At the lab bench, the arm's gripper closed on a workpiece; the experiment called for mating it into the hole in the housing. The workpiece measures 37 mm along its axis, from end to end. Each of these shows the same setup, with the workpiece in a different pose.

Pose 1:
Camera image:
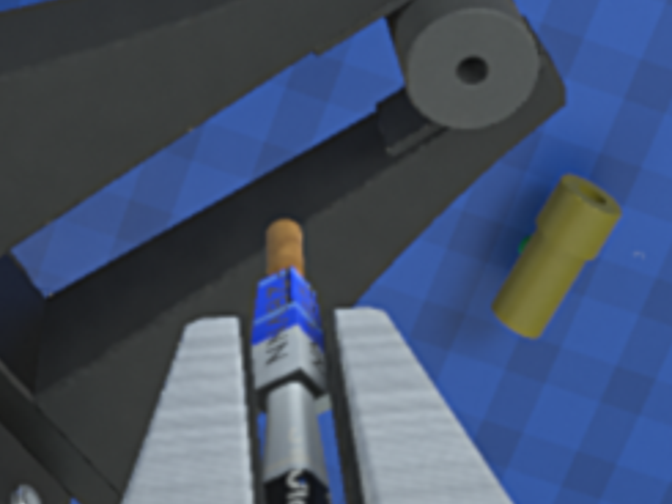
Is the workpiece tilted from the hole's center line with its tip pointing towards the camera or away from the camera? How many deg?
Towards, 9°
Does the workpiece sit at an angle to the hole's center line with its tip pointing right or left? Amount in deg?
Right, 5°

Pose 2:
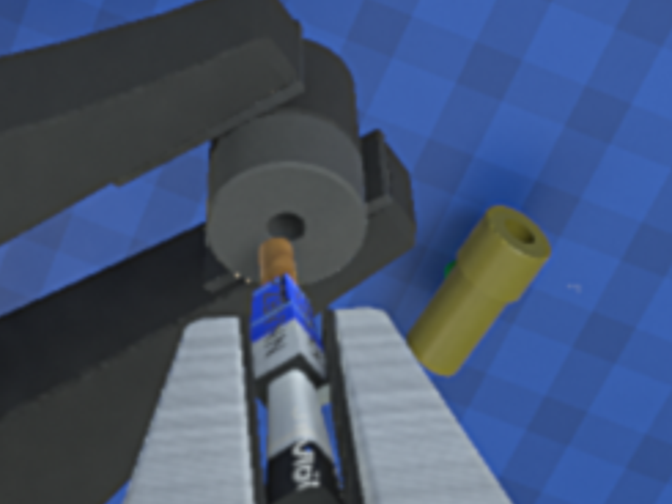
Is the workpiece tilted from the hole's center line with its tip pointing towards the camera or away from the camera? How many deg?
Away, 7°
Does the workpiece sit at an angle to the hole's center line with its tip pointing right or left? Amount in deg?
Left, 4°
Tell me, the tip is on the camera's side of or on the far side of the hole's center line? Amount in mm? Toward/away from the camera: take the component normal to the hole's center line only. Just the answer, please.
Far side, 3 mm

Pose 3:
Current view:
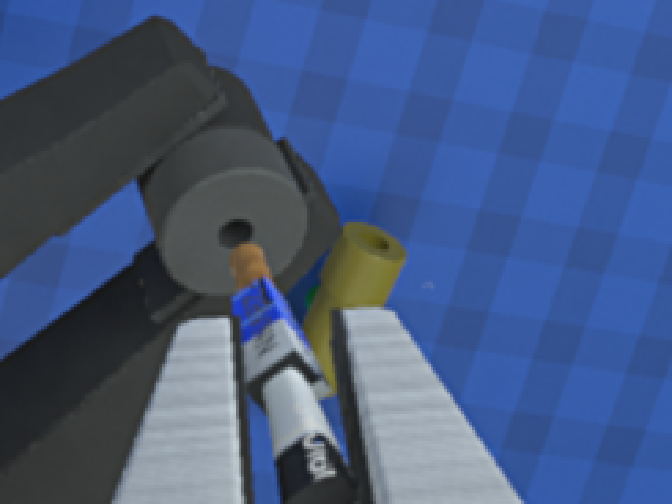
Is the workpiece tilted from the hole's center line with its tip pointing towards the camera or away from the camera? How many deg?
Away, 5°
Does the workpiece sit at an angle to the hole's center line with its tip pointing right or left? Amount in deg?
Right, 3°
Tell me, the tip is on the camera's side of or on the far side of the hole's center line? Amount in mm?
Camera's side, 4 mm

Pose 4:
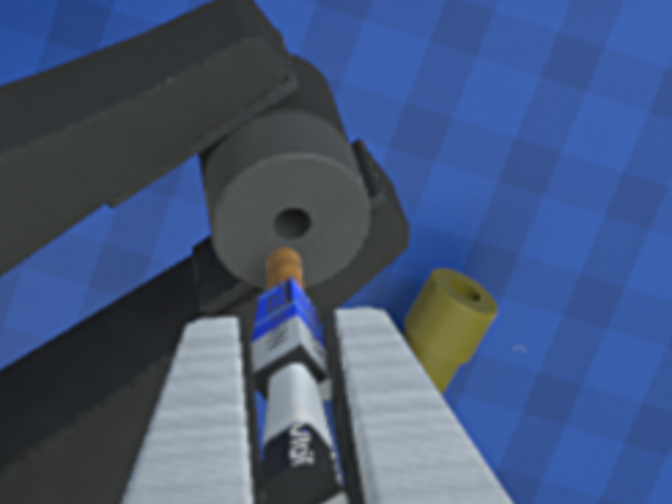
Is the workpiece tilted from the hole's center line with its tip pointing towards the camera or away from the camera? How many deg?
Away, 6°
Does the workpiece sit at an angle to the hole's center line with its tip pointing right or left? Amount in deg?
Right, 4°
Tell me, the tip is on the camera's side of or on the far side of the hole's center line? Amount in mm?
Far side, 4 mm

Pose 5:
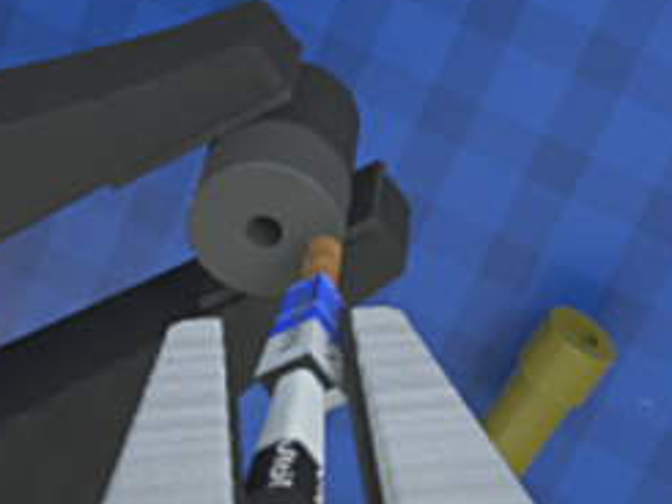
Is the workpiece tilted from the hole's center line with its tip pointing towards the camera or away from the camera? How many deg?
0°
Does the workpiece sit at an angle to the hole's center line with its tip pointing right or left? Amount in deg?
0°

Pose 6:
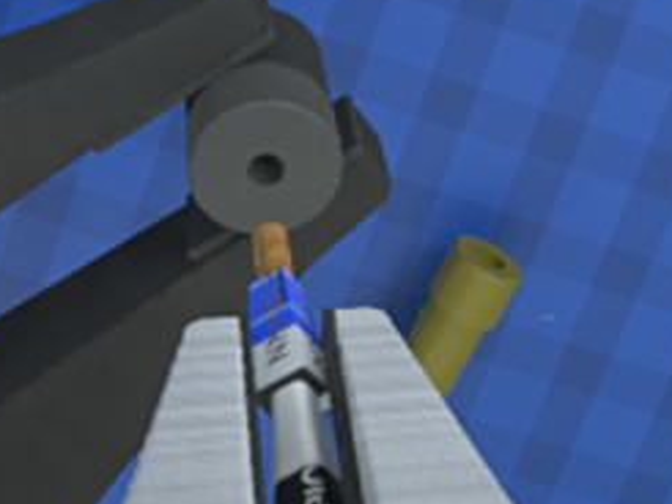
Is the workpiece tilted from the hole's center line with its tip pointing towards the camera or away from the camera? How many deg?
Towards, 9°
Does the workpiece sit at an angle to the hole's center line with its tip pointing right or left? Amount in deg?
Left, 2°
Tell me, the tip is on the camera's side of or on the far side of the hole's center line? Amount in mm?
Far side, 3 mm

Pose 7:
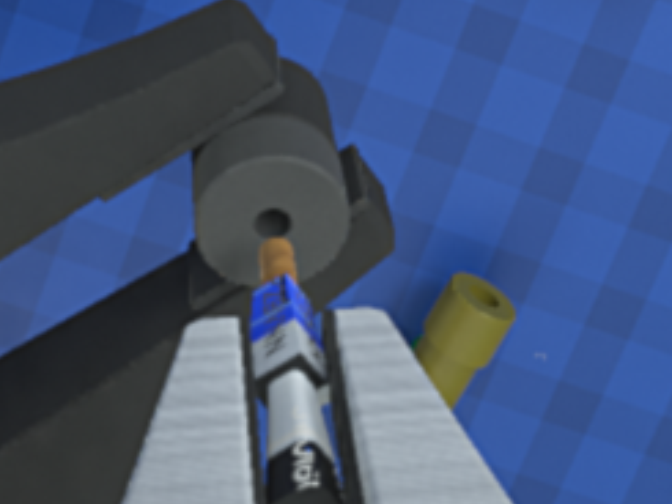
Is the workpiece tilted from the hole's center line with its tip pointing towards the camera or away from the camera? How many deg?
0°
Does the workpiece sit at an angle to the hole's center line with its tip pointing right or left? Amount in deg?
0°
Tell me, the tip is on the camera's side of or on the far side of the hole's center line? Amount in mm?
0 mm

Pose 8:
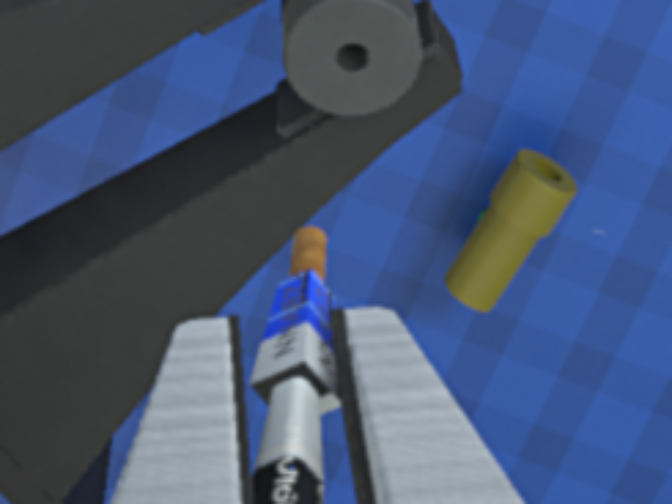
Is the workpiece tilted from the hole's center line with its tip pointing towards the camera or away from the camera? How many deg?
Towards, 3°
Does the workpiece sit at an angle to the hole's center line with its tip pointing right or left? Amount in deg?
Right, 5°
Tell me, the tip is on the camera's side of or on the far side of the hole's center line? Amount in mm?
Far side, 5 mm
